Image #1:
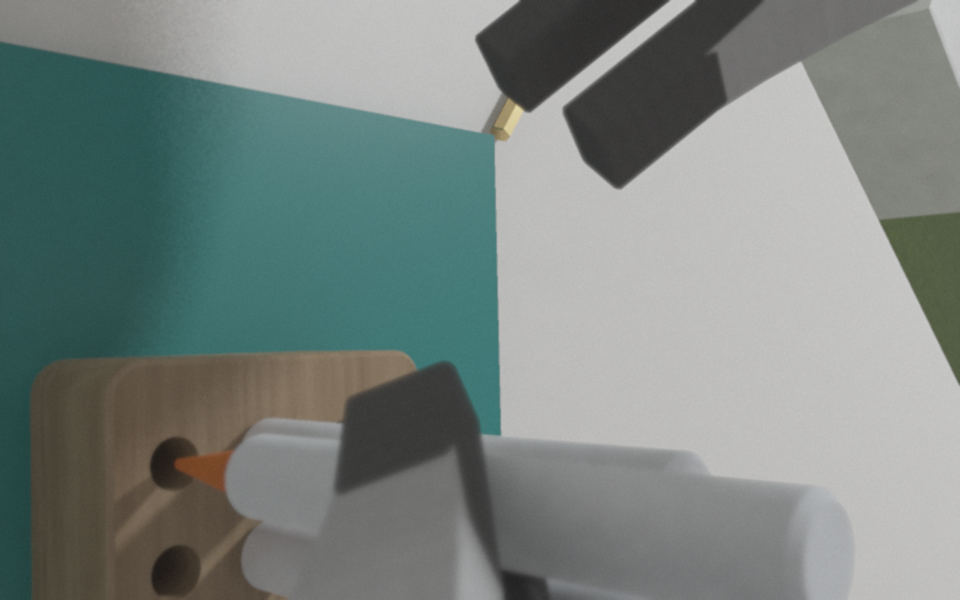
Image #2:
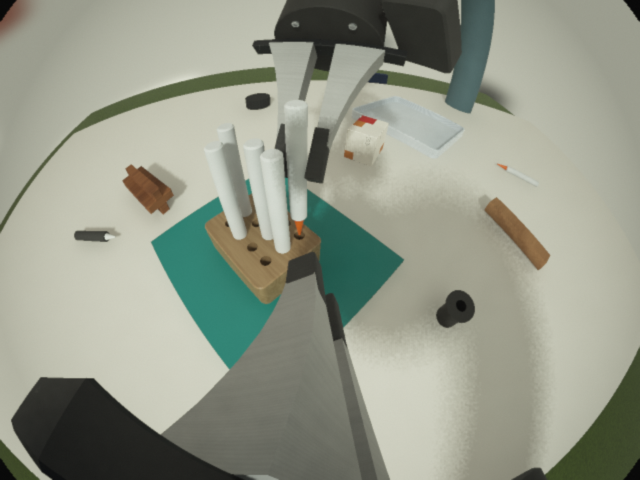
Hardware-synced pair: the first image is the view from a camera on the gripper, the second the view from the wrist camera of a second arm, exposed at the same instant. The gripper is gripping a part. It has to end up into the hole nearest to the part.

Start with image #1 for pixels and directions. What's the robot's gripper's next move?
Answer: It's lined up and straight, so guide it straight in.
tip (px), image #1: [179, 464]
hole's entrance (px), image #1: [175, 463]
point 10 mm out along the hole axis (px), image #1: [210, 469]
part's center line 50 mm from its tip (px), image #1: [408, 497]
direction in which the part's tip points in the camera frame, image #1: [-0.72, 0.04, 0.69]
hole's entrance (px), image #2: [299, 235]
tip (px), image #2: [299, 234]
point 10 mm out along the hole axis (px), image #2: [299, 226]
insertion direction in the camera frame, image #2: [-0.04, 0.59, 0.80]
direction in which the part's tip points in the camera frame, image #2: [-0.04, 0.59, 0.81]
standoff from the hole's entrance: 1.4 mm
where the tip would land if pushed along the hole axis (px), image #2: [299, 235]
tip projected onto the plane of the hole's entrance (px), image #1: [174, 463]
